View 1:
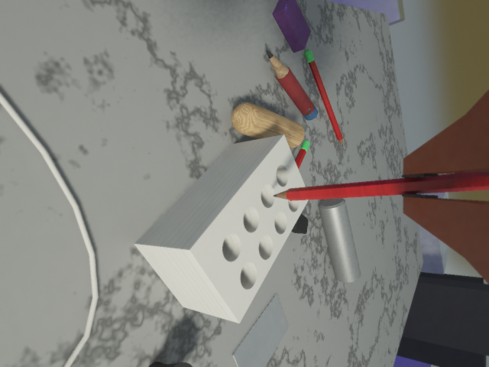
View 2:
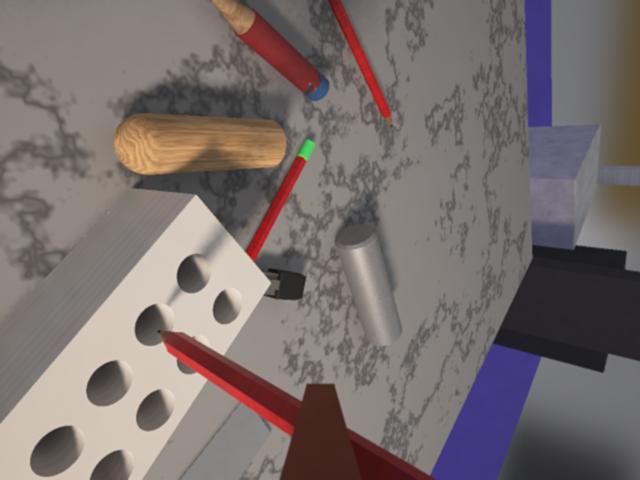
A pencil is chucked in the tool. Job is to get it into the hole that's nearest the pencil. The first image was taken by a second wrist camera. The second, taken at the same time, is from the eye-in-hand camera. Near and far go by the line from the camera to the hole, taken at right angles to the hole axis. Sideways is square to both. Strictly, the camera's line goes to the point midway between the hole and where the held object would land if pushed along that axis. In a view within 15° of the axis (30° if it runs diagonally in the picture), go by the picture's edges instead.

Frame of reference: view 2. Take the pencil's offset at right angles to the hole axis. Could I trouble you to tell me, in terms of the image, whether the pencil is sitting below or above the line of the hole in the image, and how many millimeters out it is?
Below, 1 mm

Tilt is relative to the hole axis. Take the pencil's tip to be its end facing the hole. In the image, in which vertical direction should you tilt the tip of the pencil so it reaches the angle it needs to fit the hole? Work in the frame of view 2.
Down

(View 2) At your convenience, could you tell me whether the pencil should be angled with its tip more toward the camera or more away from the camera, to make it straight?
Toward

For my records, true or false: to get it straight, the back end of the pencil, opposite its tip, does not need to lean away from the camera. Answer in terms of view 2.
False

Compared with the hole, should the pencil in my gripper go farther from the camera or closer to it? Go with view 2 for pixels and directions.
It should go farther from the camera.

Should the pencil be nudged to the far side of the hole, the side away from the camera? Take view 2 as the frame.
Yes
